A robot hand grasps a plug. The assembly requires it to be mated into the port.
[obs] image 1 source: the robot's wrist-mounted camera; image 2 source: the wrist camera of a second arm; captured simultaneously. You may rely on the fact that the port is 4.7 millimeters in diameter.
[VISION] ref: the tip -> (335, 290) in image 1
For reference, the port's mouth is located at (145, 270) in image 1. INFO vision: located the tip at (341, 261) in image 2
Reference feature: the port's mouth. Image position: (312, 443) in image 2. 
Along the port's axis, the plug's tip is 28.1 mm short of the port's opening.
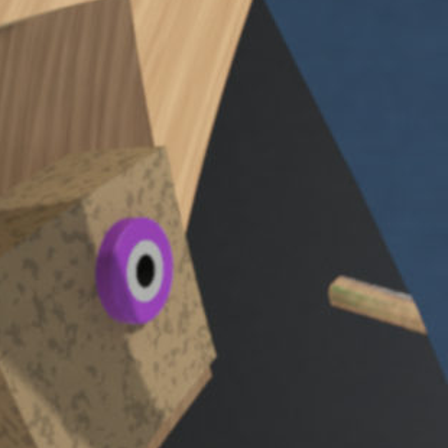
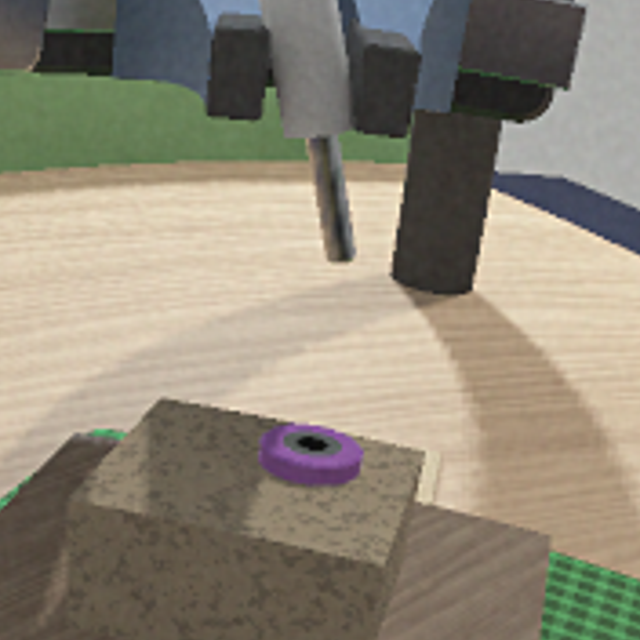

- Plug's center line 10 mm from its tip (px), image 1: (405, 311)
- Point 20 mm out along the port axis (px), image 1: (271, 275)
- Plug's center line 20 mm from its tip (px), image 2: (318, 115)
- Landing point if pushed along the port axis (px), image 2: (314, 450)
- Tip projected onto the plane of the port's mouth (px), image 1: (151, 281)

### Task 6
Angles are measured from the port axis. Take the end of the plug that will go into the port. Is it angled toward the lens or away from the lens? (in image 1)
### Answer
Away from the lens

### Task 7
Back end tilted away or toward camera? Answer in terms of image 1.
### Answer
toward

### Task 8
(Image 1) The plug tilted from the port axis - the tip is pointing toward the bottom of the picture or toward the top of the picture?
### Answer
Up

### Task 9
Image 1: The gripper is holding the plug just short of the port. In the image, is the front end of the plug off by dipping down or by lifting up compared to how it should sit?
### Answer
up

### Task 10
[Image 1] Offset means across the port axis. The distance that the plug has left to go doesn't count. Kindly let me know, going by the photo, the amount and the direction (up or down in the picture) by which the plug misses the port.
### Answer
Down, 1.4 mm

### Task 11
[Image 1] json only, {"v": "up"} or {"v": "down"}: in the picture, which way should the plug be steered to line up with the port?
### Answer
{"v": "up"}

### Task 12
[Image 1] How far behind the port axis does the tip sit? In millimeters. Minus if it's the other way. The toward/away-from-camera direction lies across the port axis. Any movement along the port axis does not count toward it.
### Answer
+1.6
